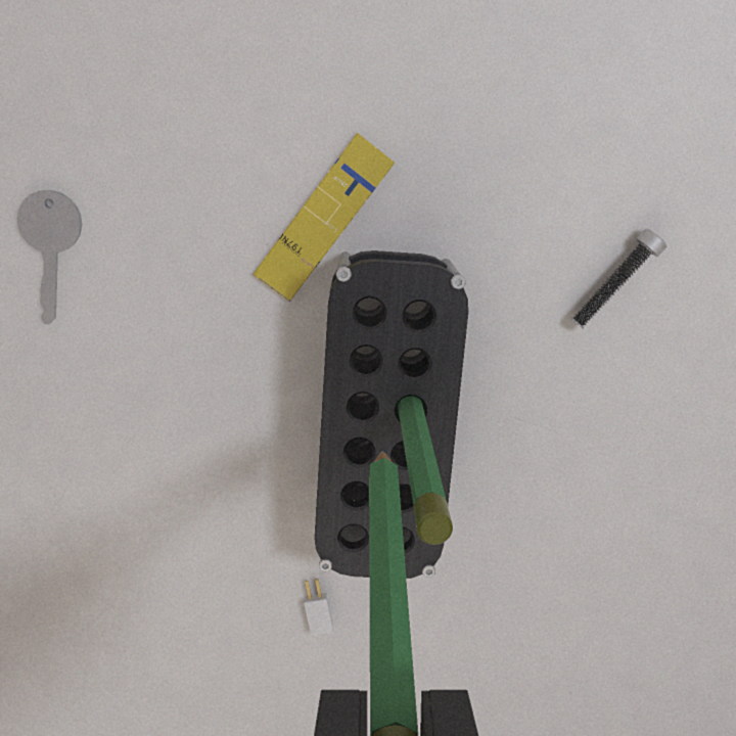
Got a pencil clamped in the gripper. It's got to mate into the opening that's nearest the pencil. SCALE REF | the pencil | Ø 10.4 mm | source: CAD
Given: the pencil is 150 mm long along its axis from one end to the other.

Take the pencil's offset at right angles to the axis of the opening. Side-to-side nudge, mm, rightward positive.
-6.4 mm

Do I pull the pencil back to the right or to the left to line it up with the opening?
left

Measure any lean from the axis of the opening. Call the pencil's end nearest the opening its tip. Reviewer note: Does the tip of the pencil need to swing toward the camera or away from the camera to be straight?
The tip needs to swing 3° away from the camera.

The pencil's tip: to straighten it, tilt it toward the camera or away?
Away, by 3°.

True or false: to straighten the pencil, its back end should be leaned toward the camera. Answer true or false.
true
